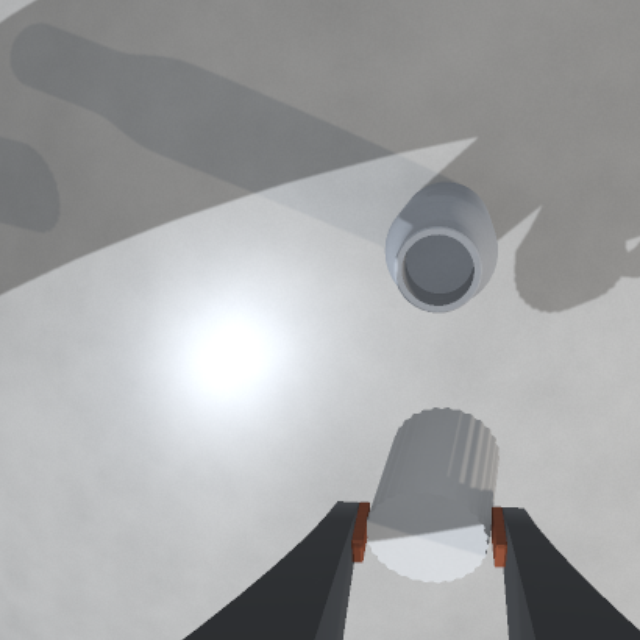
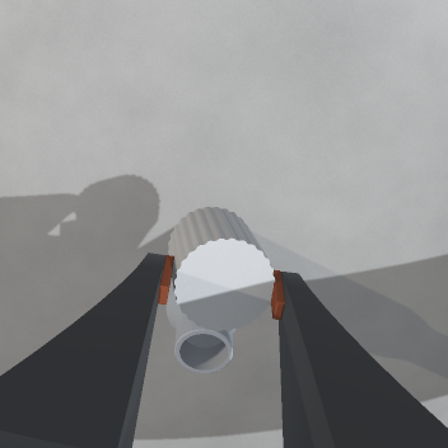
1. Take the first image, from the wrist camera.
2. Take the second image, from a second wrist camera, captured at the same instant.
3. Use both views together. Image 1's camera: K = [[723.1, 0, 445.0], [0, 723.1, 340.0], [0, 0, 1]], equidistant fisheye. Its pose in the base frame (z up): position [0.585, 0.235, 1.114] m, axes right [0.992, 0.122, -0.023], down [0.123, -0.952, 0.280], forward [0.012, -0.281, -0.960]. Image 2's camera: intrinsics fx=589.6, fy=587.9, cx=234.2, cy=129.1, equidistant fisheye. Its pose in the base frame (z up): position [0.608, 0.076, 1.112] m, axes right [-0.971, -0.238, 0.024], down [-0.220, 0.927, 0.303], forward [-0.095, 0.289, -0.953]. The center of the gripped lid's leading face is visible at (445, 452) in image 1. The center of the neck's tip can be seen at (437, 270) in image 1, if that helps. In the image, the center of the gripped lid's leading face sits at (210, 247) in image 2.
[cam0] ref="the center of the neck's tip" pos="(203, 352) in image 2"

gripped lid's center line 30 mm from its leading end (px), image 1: (426, 536)
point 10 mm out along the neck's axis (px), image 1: (436, 279)
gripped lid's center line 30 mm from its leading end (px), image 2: (224, 284)
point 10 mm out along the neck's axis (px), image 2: (203, 371)
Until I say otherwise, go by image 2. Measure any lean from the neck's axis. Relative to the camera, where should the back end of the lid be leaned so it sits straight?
Away from the camera
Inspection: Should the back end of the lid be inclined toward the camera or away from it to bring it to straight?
The back end should be inclined 11° away from the camera.
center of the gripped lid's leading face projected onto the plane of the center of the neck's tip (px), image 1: (446, 447)
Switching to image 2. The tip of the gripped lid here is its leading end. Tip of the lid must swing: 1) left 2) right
2
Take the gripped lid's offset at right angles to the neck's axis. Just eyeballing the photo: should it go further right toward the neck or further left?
It should go further left.
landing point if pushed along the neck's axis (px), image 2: (210, 242)
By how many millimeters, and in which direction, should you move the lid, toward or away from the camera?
43.5 mm away from the camera
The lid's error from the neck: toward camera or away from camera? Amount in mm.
Toward camera, 43.5 mm.
